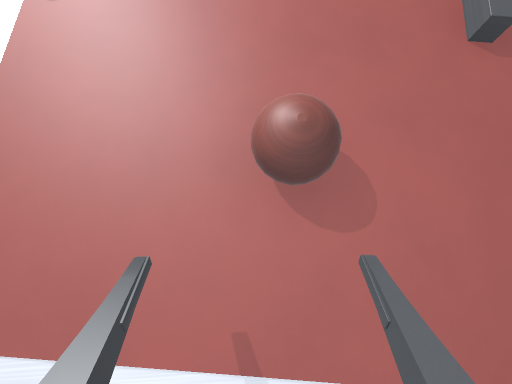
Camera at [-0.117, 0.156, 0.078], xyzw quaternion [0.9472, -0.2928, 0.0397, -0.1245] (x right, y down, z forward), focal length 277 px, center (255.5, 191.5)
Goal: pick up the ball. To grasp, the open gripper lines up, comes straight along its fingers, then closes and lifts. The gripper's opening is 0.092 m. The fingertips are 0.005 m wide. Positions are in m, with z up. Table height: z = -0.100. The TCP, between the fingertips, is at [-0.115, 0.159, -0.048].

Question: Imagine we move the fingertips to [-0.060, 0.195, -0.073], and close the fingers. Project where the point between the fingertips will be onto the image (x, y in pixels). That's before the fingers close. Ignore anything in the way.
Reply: [297, 152]

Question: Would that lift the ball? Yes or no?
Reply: Yes

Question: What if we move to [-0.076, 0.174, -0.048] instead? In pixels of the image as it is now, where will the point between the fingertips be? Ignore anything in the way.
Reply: [305, 183]

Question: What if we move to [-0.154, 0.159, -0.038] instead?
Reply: [171, 317]

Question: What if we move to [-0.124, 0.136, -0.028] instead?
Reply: [269, 327]

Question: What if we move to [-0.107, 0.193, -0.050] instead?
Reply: [228, 188]

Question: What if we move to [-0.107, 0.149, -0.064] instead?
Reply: [280, 266]

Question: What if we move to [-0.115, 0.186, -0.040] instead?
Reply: [220, 205]
